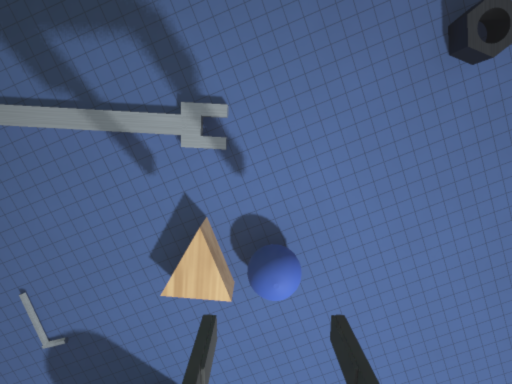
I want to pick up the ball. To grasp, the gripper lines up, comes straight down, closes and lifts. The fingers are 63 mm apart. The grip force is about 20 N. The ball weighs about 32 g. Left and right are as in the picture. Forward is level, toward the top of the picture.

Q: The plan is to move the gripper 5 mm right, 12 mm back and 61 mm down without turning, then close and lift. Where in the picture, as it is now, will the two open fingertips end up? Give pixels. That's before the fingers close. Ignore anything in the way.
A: (235, 287) and (315, 287)

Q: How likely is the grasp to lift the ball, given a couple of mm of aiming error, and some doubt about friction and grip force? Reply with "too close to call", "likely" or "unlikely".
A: unlikely
